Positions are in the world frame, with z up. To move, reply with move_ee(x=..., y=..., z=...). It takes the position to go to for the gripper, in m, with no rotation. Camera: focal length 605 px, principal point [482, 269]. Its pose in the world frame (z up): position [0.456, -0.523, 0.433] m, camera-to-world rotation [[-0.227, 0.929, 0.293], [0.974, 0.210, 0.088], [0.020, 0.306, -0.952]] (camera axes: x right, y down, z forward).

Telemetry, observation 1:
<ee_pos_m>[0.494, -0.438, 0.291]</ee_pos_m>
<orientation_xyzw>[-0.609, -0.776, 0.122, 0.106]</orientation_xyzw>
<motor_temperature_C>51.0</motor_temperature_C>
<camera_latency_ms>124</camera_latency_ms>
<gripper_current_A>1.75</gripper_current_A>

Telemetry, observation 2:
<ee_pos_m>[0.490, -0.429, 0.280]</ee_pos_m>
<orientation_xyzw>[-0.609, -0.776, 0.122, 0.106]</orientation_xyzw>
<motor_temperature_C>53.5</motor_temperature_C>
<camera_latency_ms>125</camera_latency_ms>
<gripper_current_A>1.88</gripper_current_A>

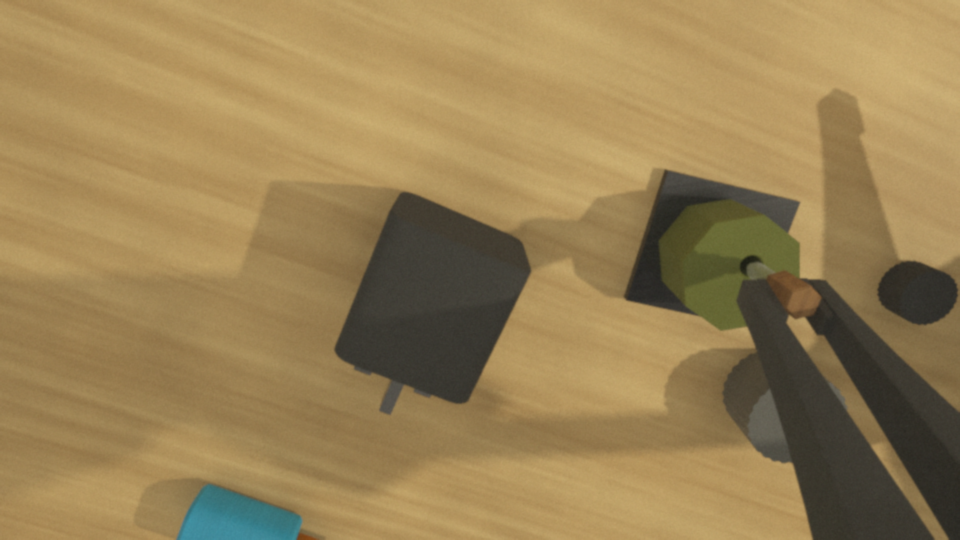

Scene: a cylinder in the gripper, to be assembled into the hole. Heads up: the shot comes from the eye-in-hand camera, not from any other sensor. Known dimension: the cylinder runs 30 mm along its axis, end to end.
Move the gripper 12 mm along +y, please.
move_ee(x=0.490, y=-0.417, z=0.280)
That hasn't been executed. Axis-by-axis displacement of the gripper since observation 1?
[-0.004, 0.009, -0.011]
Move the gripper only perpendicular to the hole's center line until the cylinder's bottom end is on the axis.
move_ee(x=0.490, y=-0.429, z=0.280)
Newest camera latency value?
125 ms
